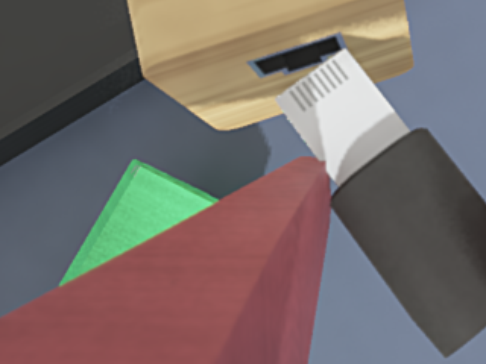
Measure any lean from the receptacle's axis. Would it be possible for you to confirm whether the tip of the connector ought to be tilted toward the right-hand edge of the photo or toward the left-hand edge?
It ought to be tilted toward the right-hand edge.
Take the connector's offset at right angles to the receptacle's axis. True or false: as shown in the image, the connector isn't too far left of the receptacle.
True
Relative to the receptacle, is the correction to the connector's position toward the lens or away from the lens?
Away from the lens
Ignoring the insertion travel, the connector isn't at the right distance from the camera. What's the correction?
Move it farther from the camera.
